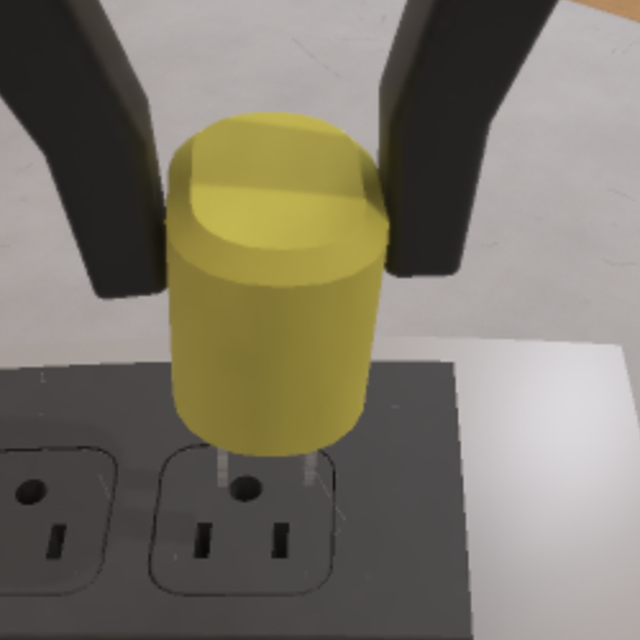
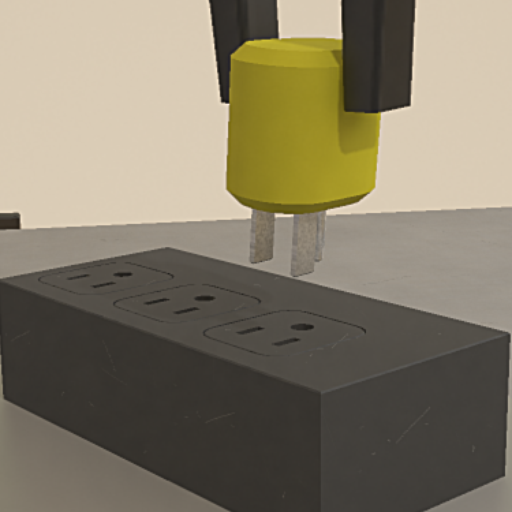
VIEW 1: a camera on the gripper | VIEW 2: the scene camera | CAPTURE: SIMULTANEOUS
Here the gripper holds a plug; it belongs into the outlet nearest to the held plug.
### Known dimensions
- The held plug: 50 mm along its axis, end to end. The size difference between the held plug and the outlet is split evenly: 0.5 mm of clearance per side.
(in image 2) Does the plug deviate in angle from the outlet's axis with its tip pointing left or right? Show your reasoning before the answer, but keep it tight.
Tip at (296, 263)
50 mm back along its center line: (309, 44)
If it were straight, that would be at (294, 42)
The difference has a component of 14.6 px right
At about 4.58 px/mm, that's 14.6 / 4.58 = 3.2 mm
Its rear end leans asin(3.2 / 50) = 4° that way, so its tip points left
Final answer: left

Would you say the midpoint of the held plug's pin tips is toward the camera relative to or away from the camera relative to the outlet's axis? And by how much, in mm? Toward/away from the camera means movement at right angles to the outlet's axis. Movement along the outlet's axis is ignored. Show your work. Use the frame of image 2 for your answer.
Image 2: tip at (296, 263), outlet at (284, 331)
Image 1: tip at (263, 446), outlet at (243, 515)
Let g be the gap along the axis, d the offset away from image 2's camera, and s the offset to the right in image 2
s ≈ 3.0 mm
In image 2 it looks 15.6 mm out along the axis: 0.96 g + 0.28 d = 15.6
In image 1 it looks 4.3 mm across the axis (right is positive): -0.62 d + 0.78 s = 4.3
Solving: g = 17.2 mm, d = -3.2 mm
Final answer: toward, 3.2 mm

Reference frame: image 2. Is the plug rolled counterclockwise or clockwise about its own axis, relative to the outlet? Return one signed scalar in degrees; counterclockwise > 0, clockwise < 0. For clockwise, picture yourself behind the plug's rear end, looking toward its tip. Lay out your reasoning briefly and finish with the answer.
Across its tip, its midline runs from (273, 256) to (319, 271)
Matched to the outlet, that would run from (275, 256) to (317, 271)
So it's rolled about 5° counterclockwise
Final answer: +5

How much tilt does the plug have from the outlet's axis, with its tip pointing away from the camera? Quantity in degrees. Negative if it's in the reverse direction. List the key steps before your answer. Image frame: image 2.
If it were straight, the plug would be seen about 77° from end-on
It's seen about 73° from end-on
Its rear end leans 77 - 73 = 4° toward the camera, so its tip points away from the camera
Final answer: +4

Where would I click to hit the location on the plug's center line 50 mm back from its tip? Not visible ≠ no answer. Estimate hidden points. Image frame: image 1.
(276, 174)

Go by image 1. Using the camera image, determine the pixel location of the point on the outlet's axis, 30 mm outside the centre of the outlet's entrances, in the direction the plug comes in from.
(227, 388)

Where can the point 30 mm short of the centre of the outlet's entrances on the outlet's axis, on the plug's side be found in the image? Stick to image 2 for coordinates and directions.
(283, 207)

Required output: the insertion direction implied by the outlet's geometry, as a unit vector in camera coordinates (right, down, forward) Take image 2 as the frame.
[0.02, 0.97, 0.24]

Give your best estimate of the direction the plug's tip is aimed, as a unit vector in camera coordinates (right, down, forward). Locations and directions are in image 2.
[-0.04, 0.95, 0.30]

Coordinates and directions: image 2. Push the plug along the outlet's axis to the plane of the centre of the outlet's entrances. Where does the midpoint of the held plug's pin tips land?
(296, 335)

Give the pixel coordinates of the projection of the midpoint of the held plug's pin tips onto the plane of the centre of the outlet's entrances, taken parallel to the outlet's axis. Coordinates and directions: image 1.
(269, 515)
